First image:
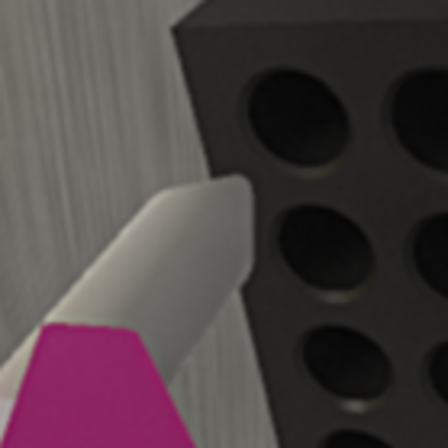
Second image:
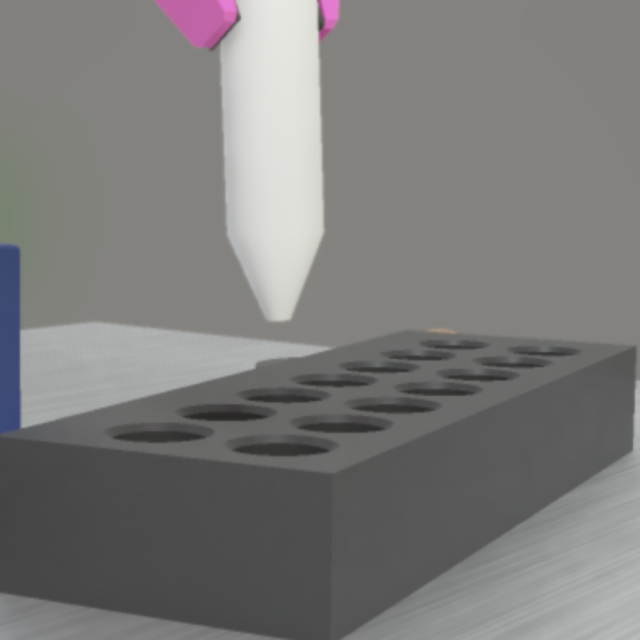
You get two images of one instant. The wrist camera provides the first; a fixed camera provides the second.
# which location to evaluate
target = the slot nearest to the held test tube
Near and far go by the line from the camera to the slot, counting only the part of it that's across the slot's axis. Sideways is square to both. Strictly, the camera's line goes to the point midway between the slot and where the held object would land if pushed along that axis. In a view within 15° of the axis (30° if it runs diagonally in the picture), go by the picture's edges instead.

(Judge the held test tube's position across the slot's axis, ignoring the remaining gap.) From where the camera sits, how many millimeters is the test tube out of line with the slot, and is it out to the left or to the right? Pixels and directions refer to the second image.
0.7 mm, to the left
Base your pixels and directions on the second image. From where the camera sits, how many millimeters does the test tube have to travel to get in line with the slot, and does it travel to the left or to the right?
0.7 mm, to the right
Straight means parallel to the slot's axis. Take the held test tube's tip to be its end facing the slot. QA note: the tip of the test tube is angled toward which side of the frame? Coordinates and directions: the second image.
Right
